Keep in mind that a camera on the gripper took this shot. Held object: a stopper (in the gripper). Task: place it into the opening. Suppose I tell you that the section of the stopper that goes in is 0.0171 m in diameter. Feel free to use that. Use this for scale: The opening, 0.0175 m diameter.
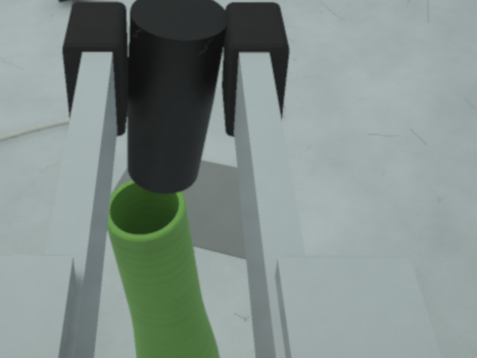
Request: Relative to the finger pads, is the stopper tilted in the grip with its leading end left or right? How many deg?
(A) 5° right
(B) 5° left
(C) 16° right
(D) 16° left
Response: B
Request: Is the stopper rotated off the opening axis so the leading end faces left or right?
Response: left
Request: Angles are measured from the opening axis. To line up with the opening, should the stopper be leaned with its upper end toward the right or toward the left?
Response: Its upper end should be leaned toward the left.
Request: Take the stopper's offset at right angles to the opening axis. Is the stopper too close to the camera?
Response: Yes.
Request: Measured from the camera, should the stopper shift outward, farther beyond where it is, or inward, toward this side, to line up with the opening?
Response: Outward
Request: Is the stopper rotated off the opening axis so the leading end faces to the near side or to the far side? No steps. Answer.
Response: near side
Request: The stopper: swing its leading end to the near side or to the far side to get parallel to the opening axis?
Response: far side
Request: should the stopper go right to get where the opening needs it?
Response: no
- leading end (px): [163, 168]
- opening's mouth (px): [144, 206]
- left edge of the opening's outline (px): [110, 214]
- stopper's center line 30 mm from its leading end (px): [175, 49]
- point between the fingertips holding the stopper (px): [175, 47]
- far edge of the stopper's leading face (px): [157, 145]
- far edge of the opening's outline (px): [139, 181]
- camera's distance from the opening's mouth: 18.5 cm
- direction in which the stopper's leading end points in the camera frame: [-0.08, 0.84, 0.54]
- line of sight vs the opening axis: 42°
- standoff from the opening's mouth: 27 mm
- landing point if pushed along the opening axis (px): [178, 250]
